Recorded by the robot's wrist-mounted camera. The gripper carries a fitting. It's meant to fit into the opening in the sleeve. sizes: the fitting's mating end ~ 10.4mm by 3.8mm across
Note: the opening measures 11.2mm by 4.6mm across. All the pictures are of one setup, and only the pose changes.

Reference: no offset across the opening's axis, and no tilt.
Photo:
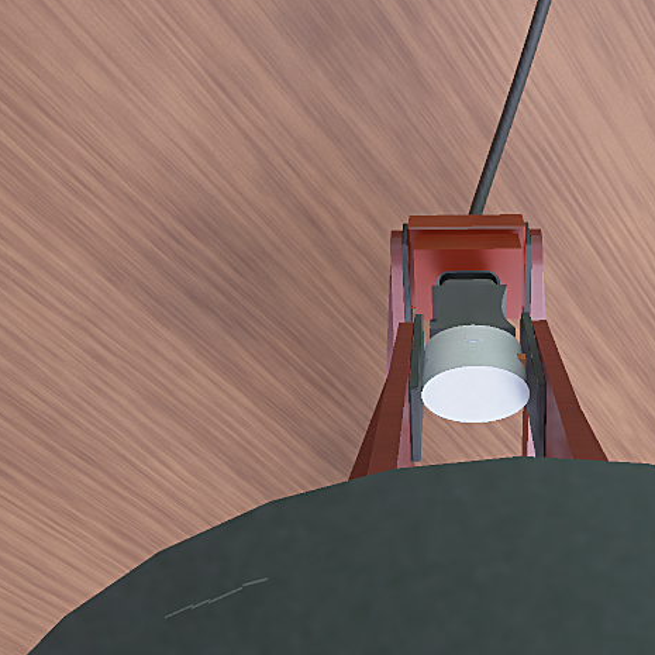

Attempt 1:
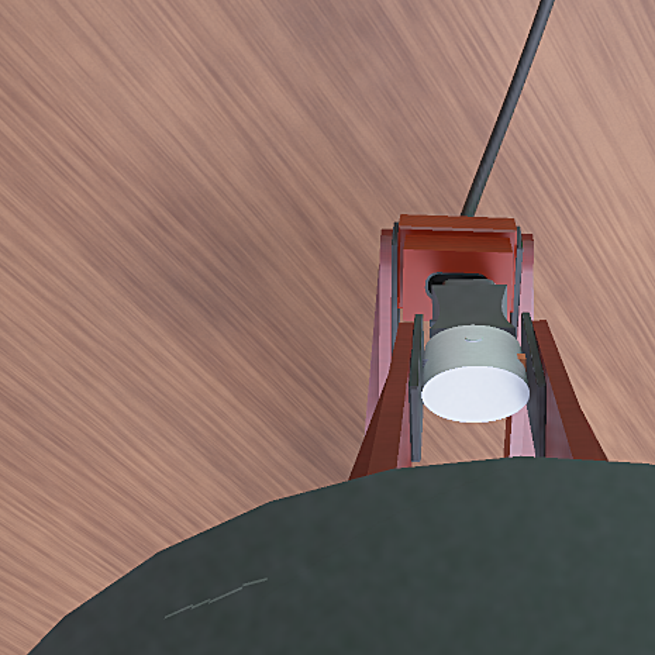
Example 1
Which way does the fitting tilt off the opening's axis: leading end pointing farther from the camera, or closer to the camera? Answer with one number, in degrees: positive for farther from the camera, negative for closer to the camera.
0
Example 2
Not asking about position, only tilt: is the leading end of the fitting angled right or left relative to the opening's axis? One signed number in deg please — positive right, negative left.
0
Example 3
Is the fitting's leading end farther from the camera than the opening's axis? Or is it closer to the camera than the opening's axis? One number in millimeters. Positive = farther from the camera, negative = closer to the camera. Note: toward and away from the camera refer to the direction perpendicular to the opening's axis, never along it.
+0.3
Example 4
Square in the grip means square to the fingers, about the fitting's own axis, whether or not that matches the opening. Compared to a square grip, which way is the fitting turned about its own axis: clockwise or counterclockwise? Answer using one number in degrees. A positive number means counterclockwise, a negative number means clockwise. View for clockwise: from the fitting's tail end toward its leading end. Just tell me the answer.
0
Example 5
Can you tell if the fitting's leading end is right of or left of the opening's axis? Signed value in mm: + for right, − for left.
+2.1
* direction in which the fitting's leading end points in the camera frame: [-0.05, -0.37, 0.93]

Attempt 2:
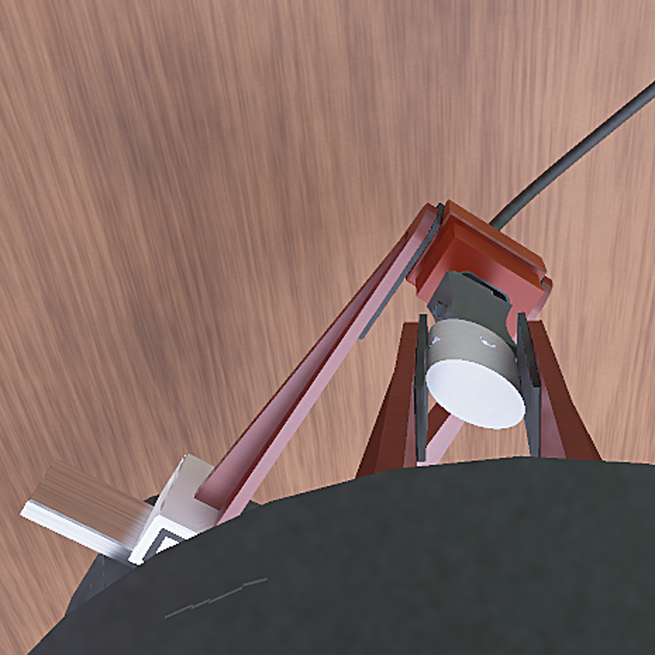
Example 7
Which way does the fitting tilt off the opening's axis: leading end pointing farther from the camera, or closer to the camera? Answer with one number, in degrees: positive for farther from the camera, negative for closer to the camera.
+1
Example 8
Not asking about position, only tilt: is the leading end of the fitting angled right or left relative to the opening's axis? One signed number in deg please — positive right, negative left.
+2
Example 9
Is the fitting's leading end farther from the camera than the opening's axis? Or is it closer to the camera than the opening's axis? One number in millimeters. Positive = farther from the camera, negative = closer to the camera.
-2.5
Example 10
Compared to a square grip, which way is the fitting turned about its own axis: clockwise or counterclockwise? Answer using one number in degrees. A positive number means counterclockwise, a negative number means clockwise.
-30
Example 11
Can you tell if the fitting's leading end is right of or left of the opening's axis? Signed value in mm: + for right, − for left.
-2.1
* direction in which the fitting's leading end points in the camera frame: [-0.05, -0.37, 0.93]
